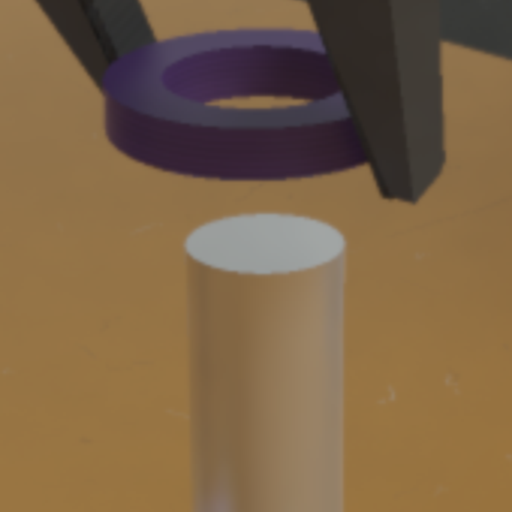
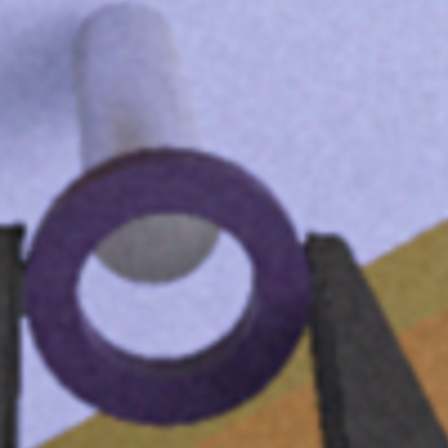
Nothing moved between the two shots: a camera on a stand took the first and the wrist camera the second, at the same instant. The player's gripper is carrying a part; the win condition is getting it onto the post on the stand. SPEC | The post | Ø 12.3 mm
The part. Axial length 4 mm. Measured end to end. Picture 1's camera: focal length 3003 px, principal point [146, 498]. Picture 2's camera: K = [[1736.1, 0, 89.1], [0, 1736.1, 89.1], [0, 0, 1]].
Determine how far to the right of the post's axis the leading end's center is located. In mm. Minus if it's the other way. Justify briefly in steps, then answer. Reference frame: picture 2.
Leading end at [164, 277], post at [153, 221]
Gap along the axis ≈ 9.7 mm
Pushed straight on, it lands at [156, 233]
Its miss has a component of 1.5 px to the right
Scale that way ≈ 11.36 px/mm
Offset = 1.5 / 11.36 = 0.1 mm
Answer: +0.1
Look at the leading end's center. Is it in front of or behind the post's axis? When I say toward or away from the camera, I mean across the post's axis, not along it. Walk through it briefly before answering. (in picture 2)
Picture 2: leading end at [164, 277], post at [153, 221]
Picture 1: leading end at [258, 128], post at [264, 243]
Let g be the gap along the axis, d the offset away from picture 2's camera, and s the offset to the right in picture 2
s ≈ 0.1 mm
In picture 2 it looks 4.7 mm out along the axis: 0.38 g + 0.93 d = 4.7
In picture 1 it looks 8.6 mm out along the axis: 0.93 g - 0.33 d - 0.18 s = 8.6
Solving: g = 9.7 mm, d = 1.1 mm
Answer: behind
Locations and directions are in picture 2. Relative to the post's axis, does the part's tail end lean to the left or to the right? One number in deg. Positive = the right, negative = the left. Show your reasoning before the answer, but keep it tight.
Leading end at [164, 277]
10 mm back along its center line: [173, 329]
If it were straight, that would be at [173, 329]
The difference has a component of 0.1 px to the left
At about 12.94 px/mm, that's 0.1 / 12.94 = 0.0 mm
Its tail end leans asin(0.0 / 10) = 0° that way
Answer: 0
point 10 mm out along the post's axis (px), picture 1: [263, 120]
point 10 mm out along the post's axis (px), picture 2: [160, 266]
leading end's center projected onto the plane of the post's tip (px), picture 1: [259, 248]
